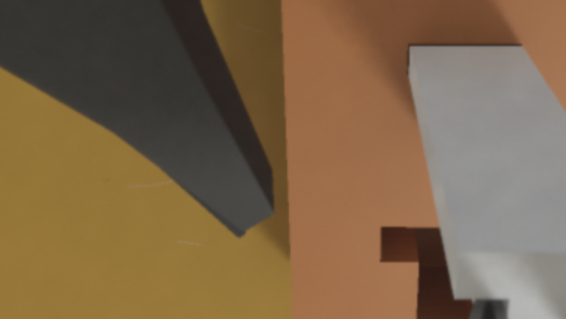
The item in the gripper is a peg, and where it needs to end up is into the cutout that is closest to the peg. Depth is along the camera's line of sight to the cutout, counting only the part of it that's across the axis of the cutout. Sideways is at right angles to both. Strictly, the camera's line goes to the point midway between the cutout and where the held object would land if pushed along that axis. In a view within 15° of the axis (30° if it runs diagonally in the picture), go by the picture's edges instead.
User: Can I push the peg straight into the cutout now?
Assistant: Yes. It's lined up and straight, so slide it straight in.
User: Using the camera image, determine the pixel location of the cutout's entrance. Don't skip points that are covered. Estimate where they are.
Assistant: x=461, y=96
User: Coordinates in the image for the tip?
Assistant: x=462, y=98
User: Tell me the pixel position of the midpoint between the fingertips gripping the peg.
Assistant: x=533, y=297
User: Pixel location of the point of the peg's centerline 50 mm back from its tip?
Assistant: x=496, y=191
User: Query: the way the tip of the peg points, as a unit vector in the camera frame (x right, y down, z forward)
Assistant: [0.00, -0.42, 0.91]
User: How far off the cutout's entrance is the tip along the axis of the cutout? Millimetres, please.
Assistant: 1.3 mm
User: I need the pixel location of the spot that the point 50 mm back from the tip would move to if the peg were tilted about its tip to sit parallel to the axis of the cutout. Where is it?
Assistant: x=495, y=191
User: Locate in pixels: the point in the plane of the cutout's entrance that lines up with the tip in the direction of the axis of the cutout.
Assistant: x=462, y=96
